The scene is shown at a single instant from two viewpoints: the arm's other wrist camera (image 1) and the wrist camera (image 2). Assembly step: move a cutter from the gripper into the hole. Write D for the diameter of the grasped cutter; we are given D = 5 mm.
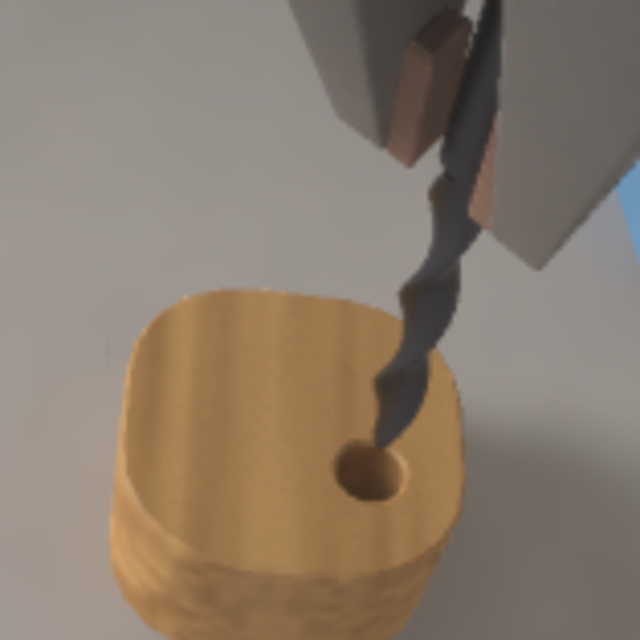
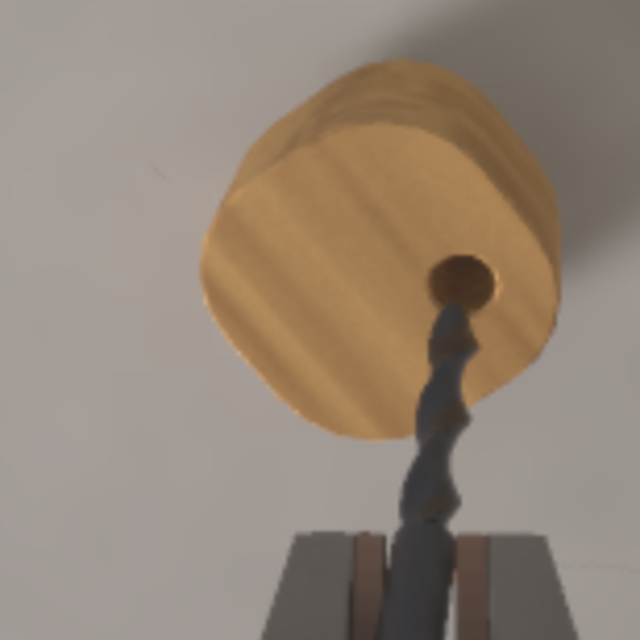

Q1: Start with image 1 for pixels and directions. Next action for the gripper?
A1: It's lined up and straight, so push it straight in.
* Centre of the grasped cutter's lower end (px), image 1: (385, 427)
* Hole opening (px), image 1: (370, 470)
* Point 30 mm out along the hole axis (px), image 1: (445, 269)
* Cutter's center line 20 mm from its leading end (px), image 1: (430, 290)
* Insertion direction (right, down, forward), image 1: [-0.13, 0.46, 0.88]
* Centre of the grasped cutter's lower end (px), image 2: (458, 322)
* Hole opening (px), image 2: (462, 285)
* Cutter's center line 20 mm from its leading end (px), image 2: (440, 436)
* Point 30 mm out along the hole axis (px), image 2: (442, 446)
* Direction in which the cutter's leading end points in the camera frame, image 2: [0.07, -0.29, 0.95]
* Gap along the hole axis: 7 mm
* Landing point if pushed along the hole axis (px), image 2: (462, 287)
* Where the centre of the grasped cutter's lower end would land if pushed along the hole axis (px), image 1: (369, 471)
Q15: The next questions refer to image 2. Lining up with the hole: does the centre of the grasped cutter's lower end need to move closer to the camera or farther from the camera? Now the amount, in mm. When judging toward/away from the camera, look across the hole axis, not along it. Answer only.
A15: 0 mm
